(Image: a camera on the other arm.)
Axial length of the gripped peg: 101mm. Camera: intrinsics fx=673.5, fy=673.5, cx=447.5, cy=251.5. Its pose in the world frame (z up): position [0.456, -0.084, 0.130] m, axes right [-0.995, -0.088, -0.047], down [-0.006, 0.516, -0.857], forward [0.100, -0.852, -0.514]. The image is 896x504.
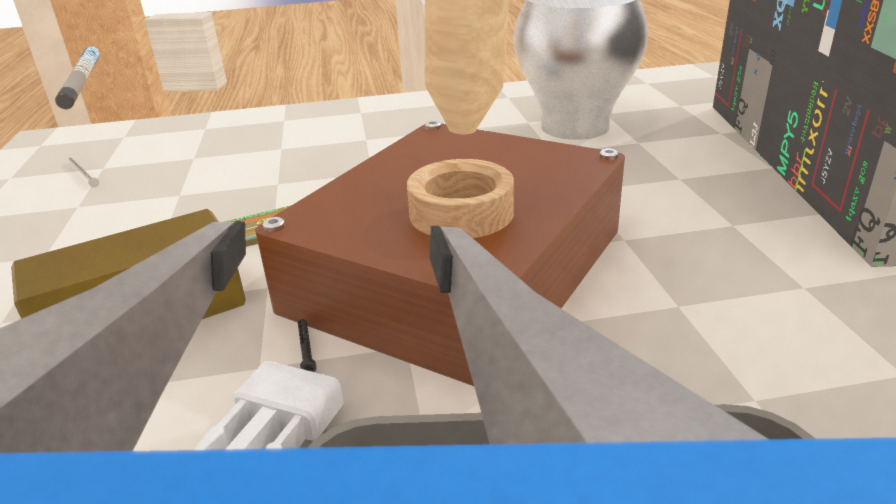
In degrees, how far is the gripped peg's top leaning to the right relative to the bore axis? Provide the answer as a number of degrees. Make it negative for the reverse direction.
4
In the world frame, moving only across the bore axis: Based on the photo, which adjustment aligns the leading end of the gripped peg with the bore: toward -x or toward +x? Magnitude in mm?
1.7 mm +x
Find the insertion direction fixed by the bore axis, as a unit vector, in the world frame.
[0.00, 0.00, -1.00]
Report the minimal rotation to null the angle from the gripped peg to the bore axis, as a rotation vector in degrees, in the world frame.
[1, 4, 0]
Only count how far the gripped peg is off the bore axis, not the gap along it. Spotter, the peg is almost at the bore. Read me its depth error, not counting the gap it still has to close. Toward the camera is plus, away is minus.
+5.1 mm
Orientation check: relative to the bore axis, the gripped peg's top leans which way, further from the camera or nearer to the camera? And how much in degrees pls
1° nearer
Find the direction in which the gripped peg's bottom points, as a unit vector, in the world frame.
[0.07, -0.01, -1.00]
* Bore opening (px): (460, 179)
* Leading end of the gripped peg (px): (462, 129)
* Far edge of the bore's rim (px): (459, 165)
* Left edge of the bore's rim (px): (424, 181)
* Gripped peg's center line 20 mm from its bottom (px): (464, 59)
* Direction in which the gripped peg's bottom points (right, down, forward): [-0.02, 0.85, 0.53]
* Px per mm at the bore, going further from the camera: 1.4
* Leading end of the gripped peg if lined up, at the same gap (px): (457, 123)
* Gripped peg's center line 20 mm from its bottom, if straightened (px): (459, 59)
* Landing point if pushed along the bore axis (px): (464, 186)
